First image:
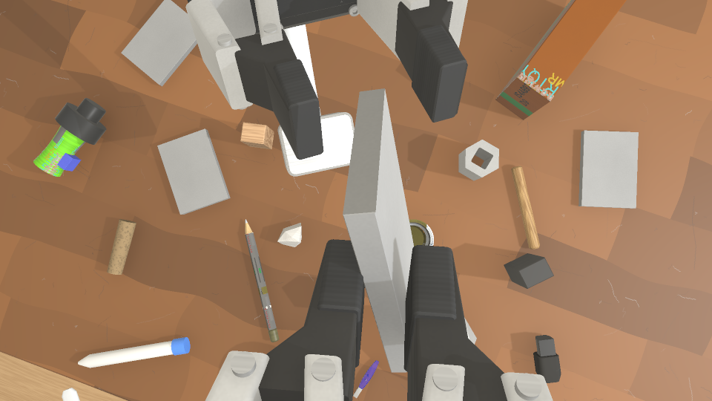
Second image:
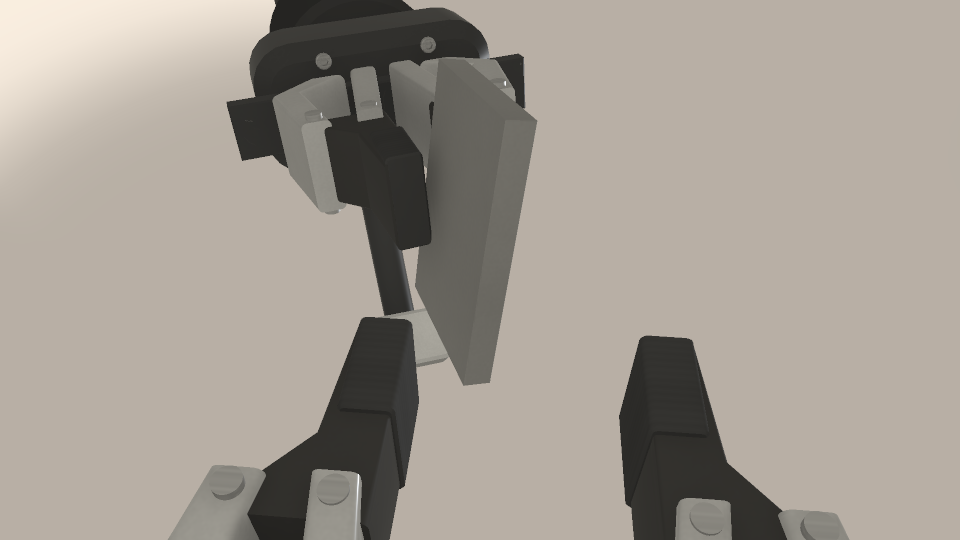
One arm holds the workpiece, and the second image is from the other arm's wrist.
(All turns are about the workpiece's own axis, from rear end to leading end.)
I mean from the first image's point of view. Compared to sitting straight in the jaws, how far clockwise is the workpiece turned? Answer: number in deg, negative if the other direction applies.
-12

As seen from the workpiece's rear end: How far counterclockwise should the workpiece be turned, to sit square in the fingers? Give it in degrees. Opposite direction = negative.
-12

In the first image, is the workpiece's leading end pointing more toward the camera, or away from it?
away

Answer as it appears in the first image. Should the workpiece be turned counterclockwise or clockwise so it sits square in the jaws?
clockwise

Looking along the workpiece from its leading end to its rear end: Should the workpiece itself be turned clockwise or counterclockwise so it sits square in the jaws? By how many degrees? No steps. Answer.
12 degrees counterclockwise
